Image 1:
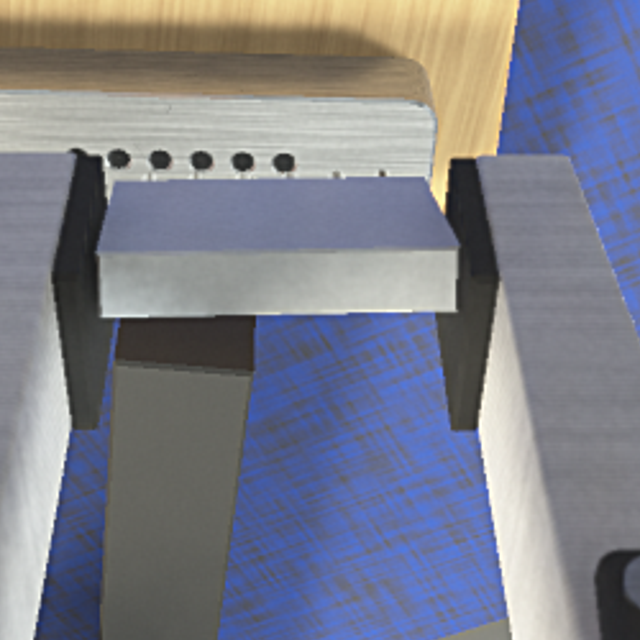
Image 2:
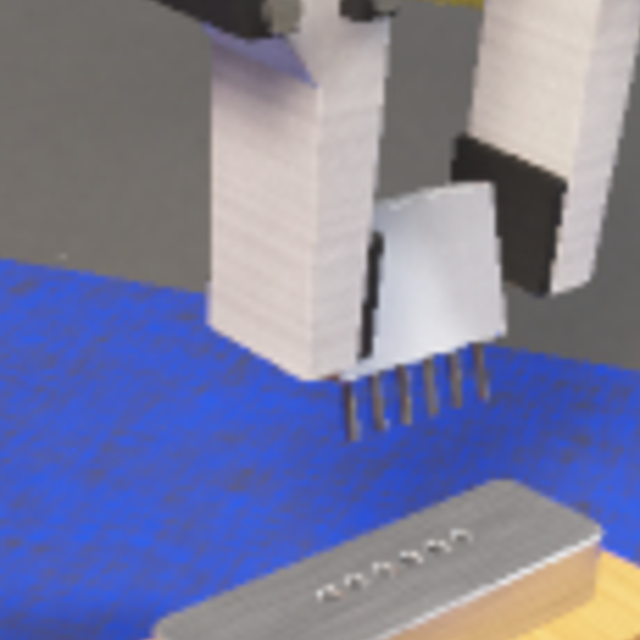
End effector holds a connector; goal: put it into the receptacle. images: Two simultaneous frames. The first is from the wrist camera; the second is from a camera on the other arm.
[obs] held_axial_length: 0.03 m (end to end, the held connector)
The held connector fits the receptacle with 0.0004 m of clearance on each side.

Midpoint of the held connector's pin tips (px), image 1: (266, 180)
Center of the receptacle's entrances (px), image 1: (180, 161)
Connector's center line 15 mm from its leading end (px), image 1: (272, 226)
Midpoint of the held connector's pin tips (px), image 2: (418, 418)
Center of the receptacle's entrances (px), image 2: (398, 564)
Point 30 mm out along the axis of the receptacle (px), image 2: (412, 363)
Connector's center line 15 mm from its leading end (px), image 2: (406, 311)
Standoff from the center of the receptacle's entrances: 15.8 mm
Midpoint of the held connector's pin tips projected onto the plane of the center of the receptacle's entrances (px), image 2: (411, 518)
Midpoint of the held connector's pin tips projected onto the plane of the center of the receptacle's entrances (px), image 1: (267, 106)

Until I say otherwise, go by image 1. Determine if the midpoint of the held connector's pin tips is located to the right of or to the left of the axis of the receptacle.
Right

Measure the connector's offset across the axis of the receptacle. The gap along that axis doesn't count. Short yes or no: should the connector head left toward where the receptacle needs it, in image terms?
Yes

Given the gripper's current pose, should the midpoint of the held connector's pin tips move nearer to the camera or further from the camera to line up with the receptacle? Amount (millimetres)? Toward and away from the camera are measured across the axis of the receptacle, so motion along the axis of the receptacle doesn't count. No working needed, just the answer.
8.7 mm further

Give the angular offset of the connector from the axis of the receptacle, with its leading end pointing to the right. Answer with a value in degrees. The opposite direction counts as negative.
-1

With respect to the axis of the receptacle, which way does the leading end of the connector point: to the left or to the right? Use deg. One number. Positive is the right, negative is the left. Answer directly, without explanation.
-1

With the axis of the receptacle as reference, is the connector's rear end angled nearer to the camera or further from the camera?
Nearer

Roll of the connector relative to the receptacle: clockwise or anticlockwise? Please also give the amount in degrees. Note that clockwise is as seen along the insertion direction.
1° anticlockwise

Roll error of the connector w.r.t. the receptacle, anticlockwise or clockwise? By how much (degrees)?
1° anticlockwise

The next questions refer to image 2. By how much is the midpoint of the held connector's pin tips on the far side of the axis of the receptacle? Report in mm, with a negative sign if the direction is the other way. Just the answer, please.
13.3
